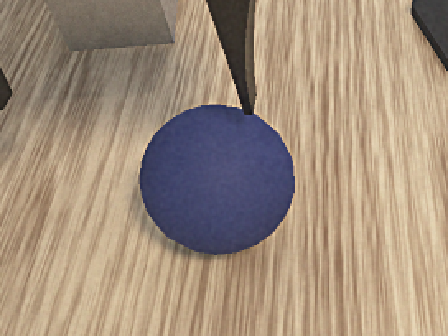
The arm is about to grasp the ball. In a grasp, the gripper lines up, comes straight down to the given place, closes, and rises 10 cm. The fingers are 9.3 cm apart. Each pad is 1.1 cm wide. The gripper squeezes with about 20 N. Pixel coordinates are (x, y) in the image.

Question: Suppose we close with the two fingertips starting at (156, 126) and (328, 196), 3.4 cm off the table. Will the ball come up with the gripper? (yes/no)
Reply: yes
